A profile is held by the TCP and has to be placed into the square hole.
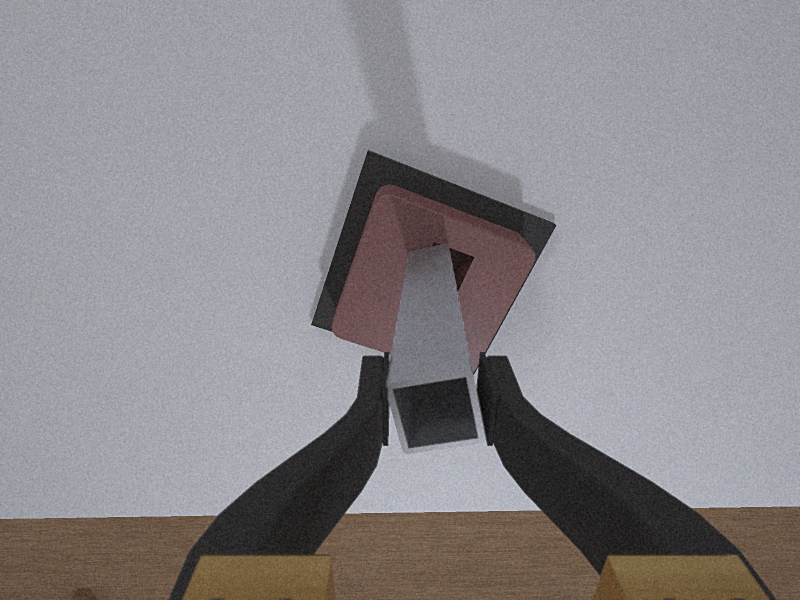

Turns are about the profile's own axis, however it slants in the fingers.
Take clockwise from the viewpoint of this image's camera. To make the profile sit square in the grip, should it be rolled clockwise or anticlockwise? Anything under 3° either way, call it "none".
Clockwise
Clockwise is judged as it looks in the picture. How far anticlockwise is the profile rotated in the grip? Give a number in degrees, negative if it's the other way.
13
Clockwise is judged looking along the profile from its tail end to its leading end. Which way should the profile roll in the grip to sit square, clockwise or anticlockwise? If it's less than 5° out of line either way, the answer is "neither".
Clockwise
